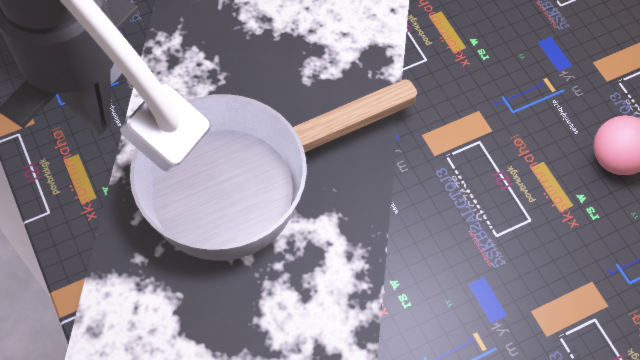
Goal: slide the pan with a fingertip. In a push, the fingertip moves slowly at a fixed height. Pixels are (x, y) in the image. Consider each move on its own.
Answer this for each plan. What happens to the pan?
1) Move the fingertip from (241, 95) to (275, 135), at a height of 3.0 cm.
It slides, and turns clockwise by about 25° (seen from above).
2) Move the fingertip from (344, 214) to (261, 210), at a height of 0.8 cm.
It slides, and turns clockwise by about 15° (seen from above).
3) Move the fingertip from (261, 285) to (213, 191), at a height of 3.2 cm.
It slides, and turns clockwise by about 15° (seen from above).
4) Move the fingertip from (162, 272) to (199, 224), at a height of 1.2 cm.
It slides along with almost no turn.
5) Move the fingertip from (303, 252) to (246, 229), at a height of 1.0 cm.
It slides, and turns clockwise by about 10° (seen from above).
